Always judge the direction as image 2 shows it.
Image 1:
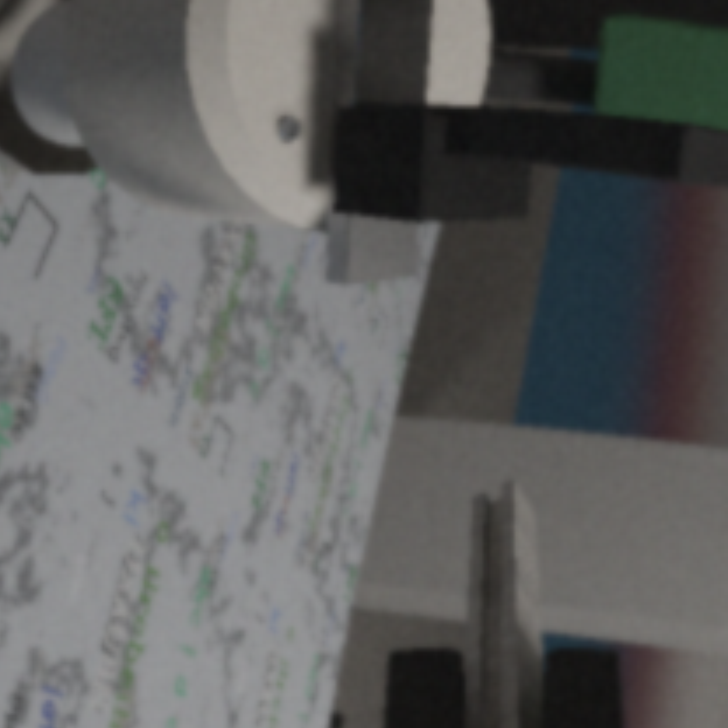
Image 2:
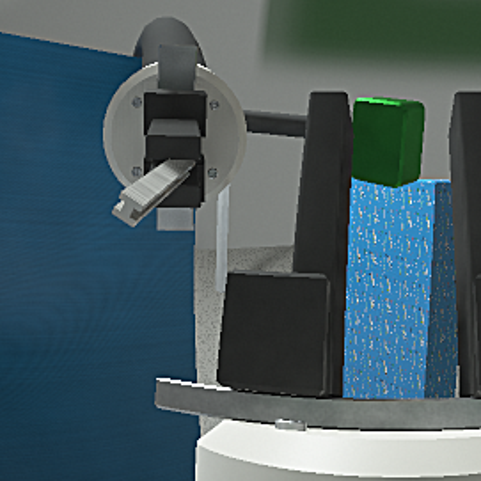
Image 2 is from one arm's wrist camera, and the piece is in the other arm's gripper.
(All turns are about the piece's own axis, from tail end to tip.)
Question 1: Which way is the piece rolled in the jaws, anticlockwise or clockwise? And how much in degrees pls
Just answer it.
28° clockwise
